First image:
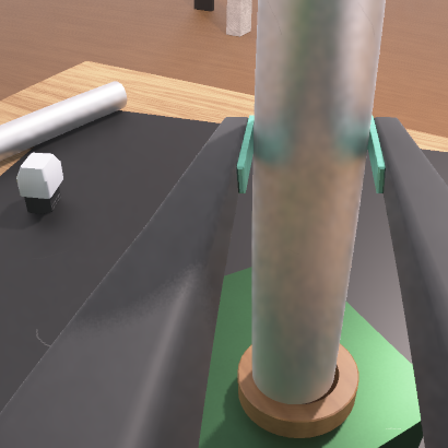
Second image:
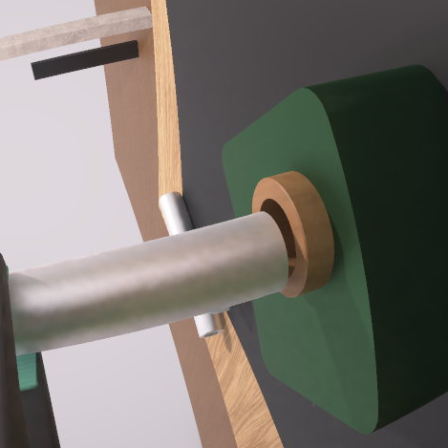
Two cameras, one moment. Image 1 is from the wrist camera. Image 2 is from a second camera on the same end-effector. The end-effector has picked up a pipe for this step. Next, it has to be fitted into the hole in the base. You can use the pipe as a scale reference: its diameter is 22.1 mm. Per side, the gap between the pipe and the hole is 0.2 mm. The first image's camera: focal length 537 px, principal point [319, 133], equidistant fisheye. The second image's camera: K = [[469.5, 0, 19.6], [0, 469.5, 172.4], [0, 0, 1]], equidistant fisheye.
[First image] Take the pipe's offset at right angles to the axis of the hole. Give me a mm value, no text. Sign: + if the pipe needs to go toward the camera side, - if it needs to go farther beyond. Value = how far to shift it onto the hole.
-3
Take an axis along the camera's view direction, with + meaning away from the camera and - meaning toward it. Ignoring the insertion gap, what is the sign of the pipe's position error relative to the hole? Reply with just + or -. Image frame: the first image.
-
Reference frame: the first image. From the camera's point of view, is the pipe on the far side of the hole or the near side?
The near side
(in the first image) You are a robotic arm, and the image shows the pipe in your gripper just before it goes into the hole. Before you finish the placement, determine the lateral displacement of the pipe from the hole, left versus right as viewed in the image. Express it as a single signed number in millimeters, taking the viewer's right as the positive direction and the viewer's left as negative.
-1 mm
